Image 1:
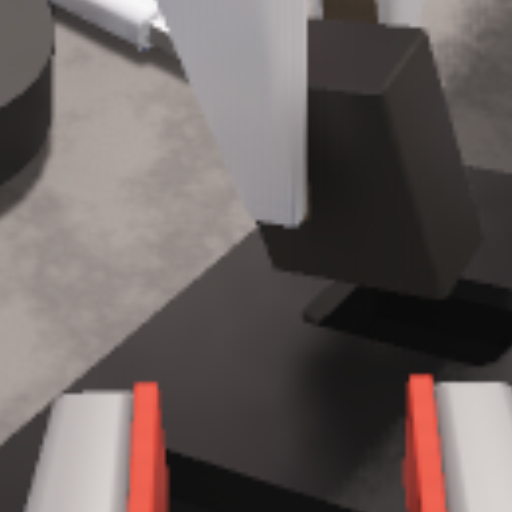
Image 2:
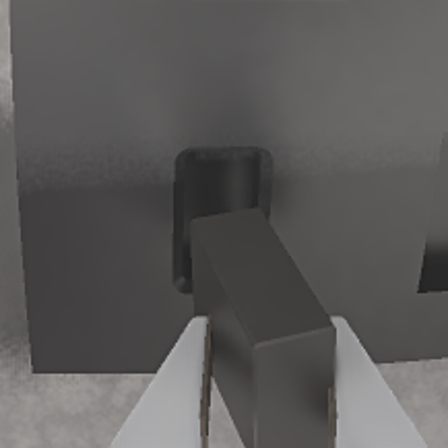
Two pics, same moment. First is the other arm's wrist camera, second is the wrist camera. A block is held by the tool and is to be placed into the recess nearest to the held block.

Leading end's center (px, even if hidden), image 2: (226, 275)
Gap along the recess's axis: 7.8 mm

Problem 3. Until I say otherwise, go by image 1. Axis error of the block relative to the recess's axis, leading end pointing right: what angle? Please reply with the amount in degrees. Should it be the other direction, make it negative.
7

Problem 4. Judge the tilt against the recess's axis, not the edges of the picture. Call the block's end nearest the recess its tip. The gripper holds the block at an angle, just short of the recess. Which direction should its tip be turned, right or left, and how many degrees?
Left, 7 degrees

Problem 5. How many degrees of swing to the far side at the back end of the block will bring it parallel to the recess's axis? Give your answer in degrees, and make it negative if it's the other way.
9
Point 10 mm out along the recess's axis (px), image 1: (412, 247)
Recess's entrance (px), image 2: (221, 224)
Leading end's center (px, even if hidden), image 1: (377, 254)
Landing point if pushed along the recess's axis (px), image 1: (385, 302)
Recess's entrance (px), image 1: (422, 309)
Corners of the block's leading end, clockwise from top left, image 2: (191, 219), (258, 207), (259, 325), (197, 338)
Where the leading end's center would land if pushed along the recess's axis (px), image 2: (222, 250)

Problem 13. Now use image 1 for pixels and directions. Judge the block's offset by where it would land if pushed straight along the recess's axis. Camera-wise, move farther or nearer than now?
Nearer

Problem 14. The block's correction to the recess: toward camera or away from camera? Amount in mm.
Toward camera, 3.2 mm.

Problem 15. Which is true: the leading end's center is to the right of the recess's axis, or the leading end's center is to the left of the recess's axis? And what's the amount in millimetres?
4.8 mm left

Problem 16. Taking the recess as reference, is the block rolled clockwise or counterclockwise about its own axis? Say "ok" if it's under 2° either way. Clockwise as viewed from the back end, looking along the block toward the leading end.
Counterclockwise
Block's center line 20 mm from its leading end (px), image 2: (263, 345)
